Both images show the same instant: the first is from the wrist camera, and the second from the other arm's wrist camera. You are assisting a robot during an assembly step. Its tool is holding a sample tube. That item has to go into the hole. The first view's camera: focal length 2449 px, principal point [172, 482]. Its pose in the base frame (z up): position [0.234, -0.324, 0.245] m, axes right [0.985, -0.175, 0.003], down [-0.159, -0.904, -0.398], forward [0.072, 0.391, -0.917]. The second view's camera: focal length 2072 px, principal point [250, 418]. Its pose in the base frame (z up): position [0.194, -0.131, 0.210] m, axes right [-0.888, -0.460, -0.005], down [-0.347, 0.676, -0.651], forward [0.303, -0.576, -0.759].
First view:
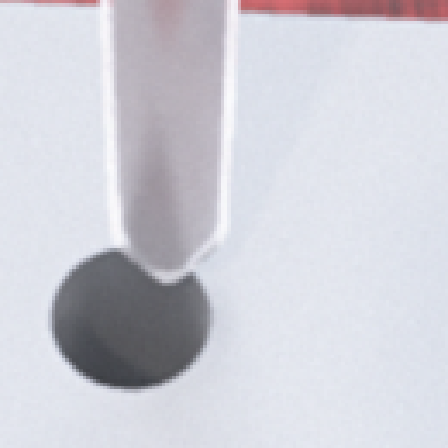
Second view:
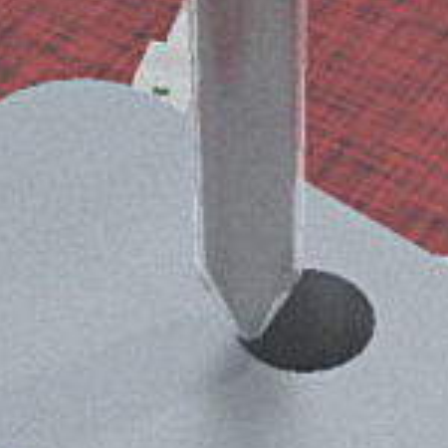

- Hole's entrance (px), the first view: [130, 317]
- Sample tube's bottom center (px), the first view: [168, 270]
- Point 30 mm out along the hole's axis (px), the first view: [125, 102]
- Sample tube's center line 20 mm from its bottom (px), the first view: [168, 130]
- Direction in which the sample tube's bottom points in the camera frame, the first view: [0.00, 0.40, 0.92]
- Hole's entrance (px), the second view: [304, 319]
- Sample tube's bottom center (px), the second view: [249, 330]
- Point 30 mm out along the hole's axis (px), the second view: [309, 41]
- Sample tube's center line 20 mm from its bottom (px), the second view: [248, 154]
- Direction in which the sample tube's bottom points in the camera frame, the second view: [0.01, 0.65, 0.76]
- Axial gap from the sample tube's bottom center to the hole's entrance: 0.2 mm
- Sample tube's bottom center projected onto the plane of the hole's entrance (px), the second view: [249, 332]
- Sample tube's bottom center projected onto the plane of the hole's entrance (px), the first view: [168, 271]

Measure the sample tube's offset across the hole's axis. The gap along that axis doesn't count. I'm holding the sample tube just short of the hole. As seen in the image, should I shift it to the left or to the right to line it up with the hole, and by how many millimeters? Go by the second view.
To the right, 4.6 mm

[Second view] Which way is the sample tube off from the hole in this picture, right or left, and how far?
Left, 4.6 mm

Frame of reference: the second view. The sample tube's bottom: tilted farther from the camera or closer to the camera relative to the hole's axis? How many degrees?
0°

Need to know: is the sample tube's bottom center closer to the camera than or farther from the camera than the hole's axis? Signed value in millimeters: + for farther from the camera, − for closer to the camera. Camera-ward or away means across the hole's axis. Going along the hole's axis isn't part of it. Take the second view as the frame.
-1.5

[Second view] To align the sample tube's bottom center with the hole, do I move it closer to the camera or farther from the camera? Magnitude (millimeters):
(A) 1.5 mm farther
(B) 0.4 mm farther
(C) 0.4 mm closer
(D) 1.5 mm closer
A

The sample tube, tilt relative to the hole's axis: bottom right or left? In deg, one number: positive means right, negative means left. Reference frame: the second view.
0

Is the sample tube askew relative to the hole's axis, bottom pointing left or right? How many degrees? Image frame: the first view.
0°
